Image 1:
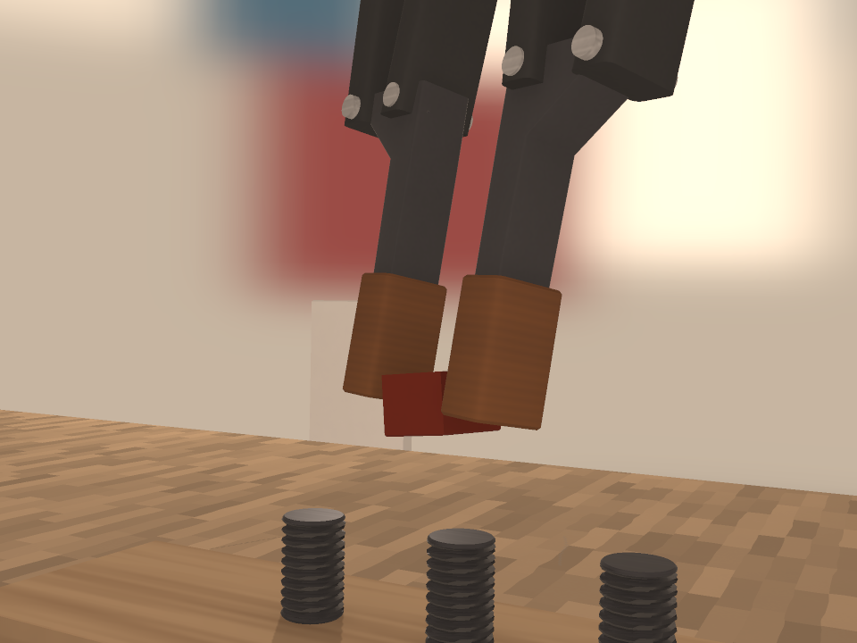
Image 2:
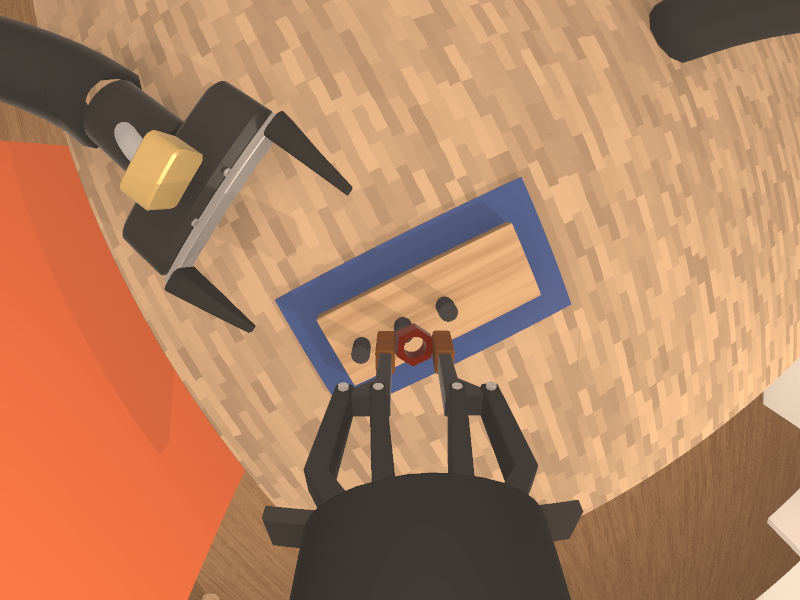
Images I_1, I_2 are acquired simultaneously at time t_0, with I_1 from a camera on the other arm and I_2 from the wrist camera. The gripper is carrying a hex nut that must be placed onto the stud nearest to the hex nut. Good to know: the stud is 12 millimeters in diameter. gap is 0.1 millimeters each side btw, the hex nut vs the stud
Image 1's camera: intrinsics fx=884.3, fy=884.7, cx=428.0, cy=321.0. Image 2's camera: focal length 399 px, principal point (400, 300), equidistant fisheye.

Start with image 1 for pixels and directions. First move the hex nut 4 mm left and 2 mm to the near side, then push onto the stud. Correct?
Not yet. That move goes the wrong way. Swing the hex nut's tail end 4° right and 5° to the near side, pivoting on its leading end. Shift the hex nut 4 mm right and 2 mm to the near side. Then push it straight on.

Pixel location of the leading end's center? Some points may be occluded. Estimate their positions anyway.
(441, 432)

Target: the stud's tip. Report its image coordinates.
(461, 536)

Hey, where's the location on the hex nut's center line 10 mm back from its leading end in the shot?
(438, 373)

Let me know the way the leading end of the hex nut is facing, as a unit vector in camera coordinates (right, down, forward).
[0.05, 1.00, -0.07]

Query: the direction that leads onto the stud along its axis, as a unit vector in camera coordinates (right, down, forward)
[-0.02, 1.00, 0.01]

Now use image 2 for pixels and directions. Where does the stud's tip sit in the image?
(404, 334)

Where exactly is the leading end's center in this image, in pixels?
(411, 341)

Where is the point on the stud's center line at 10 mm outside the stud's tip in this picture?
(404, 340)

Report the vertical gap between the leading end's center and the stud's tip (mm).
17 mm

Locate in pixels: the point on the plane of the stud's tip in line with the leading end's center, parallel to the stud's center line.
(410, 331)

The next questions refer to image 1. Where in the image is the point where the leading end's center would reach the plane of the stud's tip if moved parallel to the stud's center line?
(440, 532)

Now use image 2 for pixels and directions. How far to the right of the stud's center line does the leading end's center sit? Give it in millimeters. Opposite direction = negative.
4
